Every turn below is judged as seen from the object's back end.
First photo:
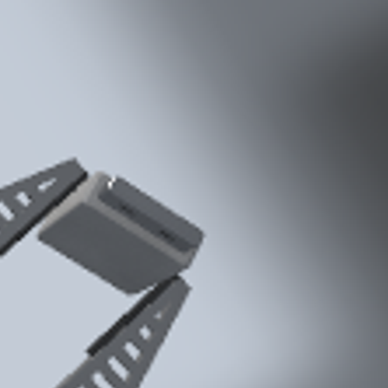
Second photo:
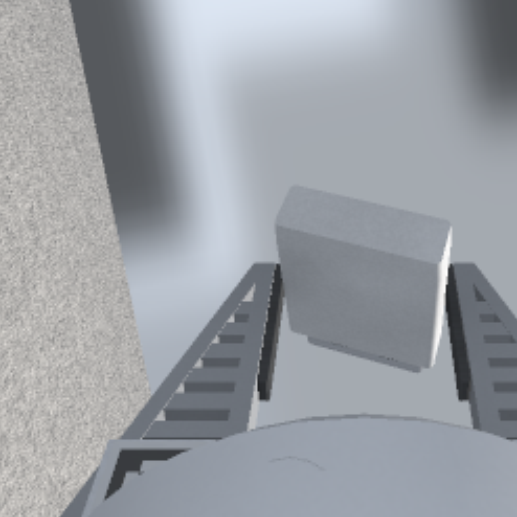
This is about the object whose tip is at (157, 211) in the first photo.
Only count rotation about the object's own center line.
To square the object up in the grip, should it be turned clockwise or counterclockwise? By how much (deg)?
Counterclockwise, 17 degrees

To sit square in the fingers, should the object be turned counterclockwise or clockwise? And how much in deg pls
Counterclockwise, 17 degrees

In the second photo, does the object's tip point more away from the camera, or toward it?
Away
